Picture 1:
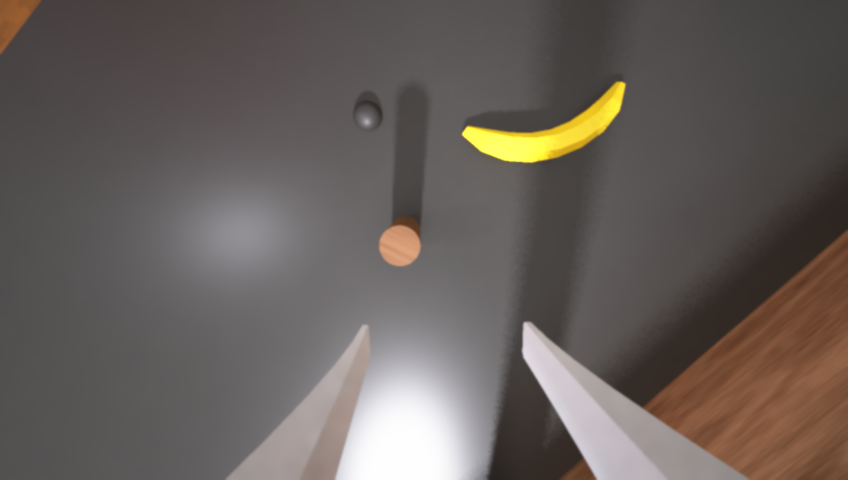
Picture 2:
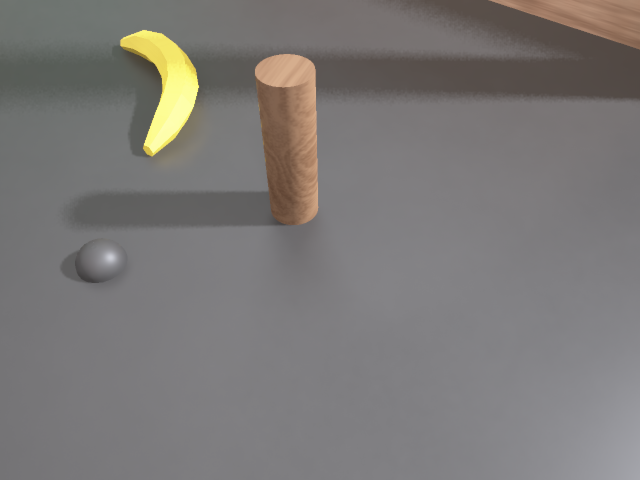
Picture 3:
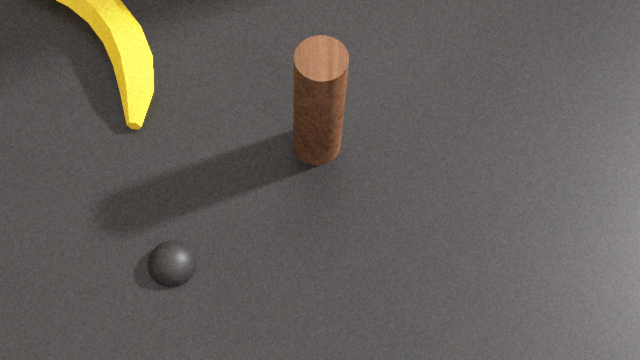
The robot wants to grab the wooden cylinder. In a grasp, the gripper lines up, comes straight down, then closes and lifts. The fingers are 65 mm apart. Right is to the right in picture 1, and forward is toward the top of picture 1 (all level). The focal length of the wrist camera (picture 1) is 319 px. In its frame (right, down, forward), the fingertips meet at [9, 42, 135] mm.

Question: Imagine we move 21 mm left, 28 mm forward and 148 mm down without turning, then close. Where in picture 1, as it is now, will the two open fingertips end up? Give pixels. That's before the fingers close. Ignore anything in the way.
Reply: [371, 233] and [446, 231]

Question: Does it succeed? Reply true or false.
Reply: true
